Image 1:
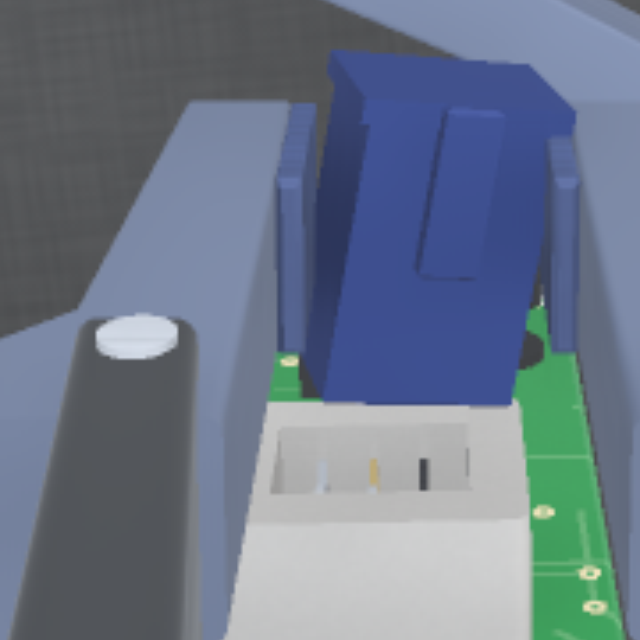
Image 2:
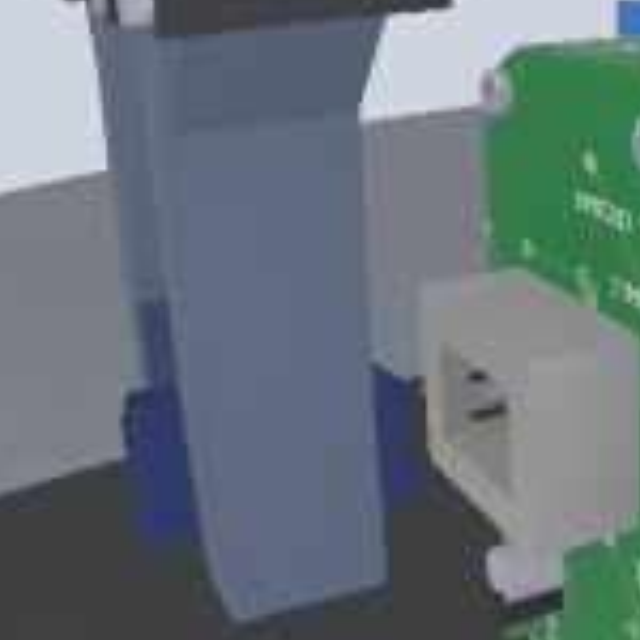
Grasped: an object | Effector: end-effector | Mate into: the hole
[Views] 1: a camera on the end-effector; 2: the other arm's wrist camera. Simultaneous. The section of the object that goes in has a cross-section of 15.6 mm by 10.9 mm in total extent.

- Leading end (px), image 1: (399, 373)
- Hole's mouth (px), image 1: (372, 457)
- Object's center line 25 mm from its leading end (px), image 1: (451, 82)
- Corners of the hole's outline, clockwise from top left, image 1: (280, 426), (467, 423), (470, 490), (269, 494)
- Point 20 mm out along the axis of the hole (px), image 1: (365, 225)
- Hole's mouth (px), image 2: (474, 416)
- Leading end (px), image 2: (395, 425)
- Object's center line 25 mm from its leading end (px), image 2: (137, 466)
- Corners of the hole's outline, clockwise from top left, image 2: (438, 337), (508, 391), (513, 501), (444, 437)
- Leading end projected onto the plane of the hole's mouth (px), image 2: (463, 408)
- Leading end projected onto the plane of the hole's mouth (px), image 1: (401, 456)
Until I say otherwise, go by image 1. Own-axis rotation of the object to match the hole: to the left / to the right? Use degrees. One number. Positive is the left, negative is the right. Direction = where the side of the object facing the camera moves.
+16
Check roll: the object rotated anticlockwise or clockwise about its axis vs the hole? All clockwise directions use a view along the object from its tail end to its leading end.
Anticlockwise
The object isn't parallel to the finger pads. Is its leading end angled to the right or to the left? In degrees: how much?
Left, 10°
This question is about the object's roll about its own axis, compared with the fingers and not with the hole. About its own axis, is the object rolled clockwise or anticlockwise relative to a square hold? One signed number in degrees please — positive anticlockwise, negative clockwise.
+16
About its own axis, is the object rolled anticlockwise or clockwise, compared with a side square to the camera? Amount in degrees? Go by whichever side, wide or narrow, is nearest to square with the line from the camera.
Anticlockwise, 20°
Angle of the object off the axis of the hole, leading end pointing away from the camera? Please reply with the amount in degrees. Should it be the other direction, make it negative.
+1
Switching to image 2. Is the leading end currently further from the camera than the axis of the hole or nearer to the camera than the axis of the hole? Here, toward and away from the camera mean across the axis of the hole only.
Further
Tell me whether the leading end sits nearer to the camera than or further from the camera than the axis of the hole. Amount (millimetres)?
Further, 2 mm
